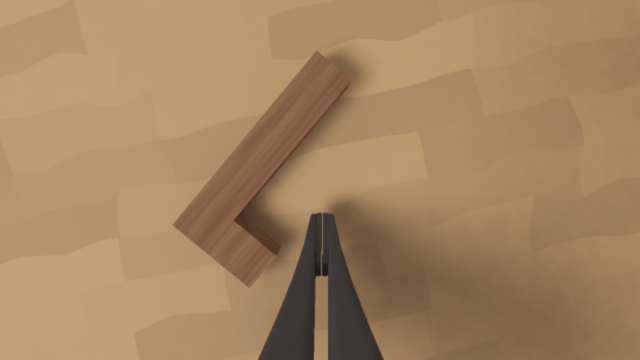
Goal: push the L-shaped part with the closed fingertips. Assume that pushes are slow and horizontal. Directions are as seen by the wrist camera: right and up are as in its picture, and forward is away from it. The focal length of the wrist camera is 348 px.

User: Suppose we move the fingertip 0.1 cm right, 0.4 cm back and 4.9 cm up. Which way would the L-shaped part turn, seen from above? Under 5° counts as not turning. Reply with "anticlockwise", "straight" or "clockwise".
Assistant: anticlockwise

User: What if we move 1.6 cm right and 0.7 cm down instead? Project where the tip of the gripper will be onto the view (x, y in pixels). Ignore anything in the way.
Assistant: [364, 238]
